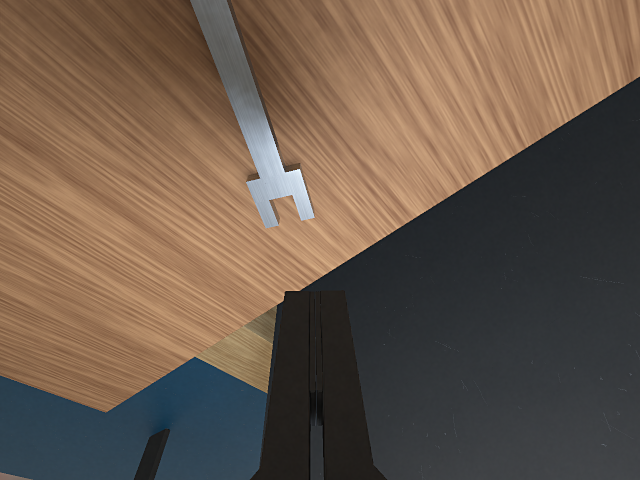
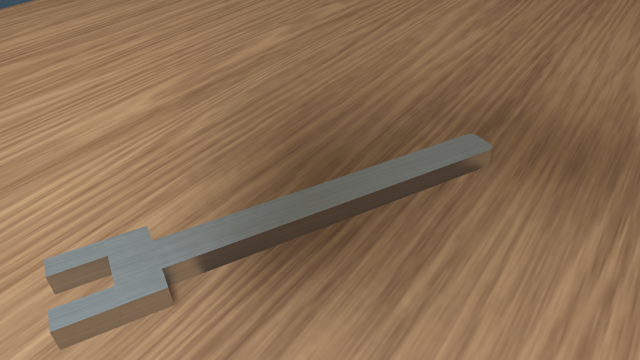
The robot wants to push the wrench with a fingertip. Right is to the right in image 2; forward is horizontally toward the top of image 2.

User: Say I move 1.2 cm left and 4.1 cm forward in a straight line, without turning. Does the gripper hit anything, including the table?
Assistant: No
